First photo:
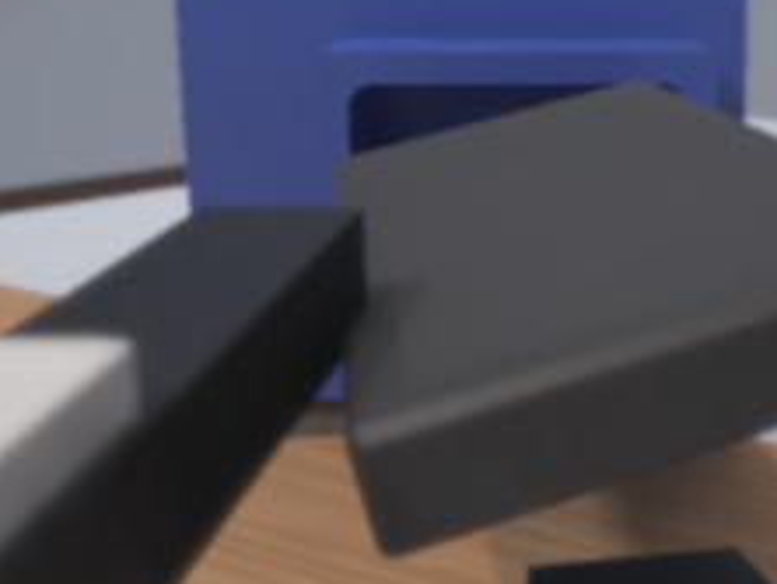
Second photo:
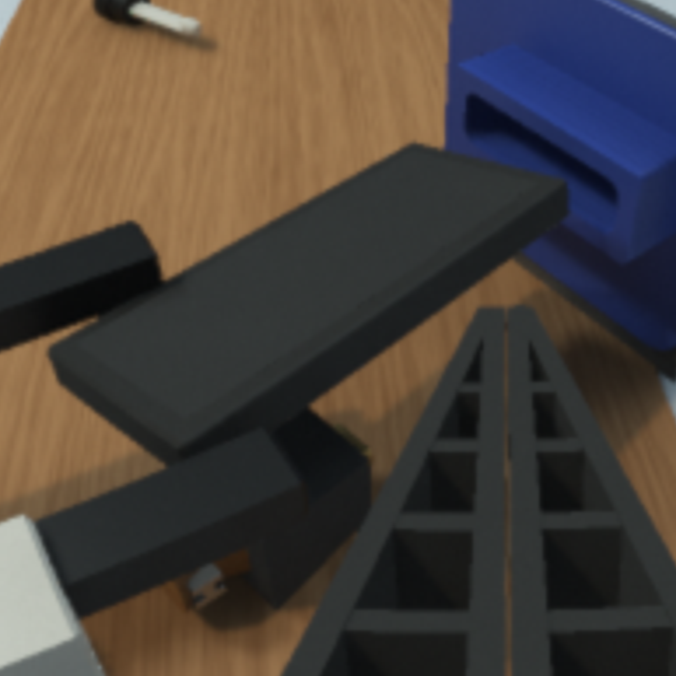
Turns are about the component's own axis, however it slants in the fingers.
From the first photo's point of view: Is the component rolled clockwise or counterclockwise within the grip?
Counterclockwise

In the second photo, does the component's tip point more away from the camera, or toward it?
Away

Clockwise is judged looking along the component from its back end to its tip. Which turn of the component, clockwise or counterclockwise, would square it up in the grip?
Clockwise

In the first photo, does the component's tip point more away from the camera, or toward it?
Away
